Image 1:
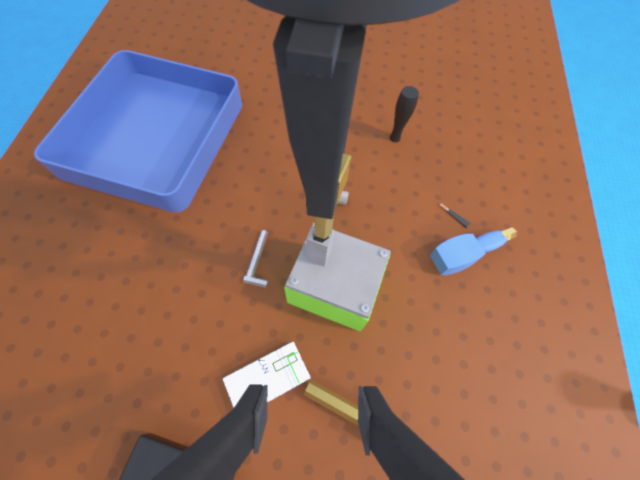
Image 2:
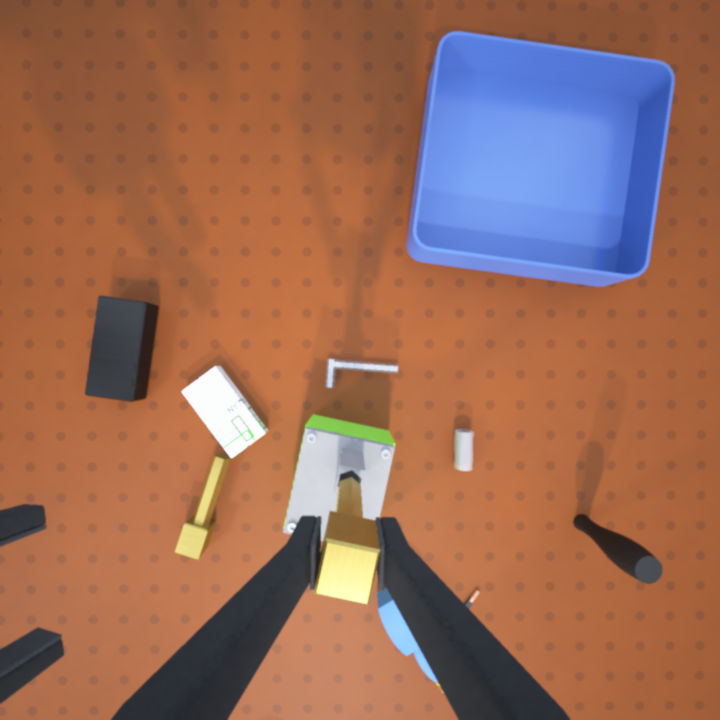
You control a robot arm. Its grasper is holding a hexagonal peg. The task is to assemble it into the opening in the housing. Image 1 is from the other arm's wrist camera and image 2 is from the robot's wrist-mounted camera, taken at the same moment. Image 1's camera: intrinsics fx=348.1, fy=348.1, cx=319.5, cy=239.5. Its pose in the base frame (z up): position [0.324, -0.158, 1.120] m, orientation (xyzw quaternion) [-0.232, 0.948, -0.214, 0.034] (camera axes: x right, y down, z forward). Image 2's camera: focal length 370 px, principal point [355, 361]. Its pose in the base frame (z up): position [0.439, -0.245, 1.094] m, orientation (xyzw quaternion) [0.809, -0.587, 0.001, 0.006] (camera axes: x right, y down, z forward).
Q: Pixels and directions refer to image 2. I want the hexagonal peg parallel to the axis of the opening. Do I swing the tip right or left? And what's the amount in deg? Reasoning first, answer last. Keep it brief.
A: Tip at [349, 489]
50 mm back along its center line: [348, 530]
If it were straight, that would be at [348, 530]
The difference has a component of 0.1 px right
At about 2.35 px/mm, that's 0.1 / 2.35 = 0.0 mm
Its tail end leans asin(0.0 / 50) = 0° that way
Answer: 0°
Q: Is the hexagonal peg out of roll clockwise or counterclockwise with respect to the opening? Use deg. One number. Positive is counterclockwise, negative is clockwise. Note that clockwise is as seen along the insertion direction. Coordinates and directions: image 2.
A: 0
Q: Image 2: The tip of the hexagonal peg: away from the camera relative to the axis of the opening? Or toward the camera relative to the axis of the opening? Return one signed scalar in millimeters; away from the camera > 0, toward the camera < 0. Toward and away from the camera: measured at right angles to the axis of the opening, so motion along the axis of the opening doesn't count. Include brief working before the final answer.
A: Image 2: tip at [349, 489], opening at [349, 482]
Image 1: tip at [322, 230], opening at [320, 234]
Let g be the gap along the axis, d the offset away from image 2's camera, and s the offset to the right in image 2
s ≈ -0.1 mm
In image 2 it looks 3.6 mm out along the axis: 0.32 g + 0.95 d = 3.6
In image 1 it looks 2.9 mm out along the axis: 0.44 g - 0.1 d + 0.89 s = 2.9
Solving: g = 7.1 mm, d = 1.4 mm
Answer: 1.4
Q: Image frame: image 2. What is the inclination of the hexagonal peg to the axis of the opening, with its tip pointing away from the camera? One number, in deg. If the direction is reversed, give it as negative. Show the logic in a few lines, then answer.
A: If it were straight, the hexagonal peg would be seen about 19° from end-on
It's seen about 19° from end-on
Its tail end leans 19 - 19 = 0°
Answer: 0
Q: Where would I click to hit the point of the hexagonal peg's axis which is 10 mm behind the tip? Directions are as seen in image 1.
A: [323, 224]
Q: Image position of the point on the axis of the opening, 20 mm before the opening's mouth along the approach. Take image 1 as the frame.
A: [321, 222]
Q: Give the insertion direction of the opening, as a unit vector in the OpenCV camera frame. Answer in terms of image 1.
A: [-0.03, 0.42, 0.91]
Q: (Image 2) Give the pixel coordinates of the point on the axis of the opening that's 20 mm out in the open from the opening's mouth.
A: [349, 495]
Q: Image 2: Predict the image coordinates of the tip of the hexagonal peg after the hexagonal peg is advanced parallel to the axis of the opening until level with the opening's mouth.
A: [349, 484]
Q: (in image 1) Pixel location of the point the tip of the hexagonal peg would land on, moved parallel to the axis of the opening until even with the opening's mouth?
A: [322, 234]
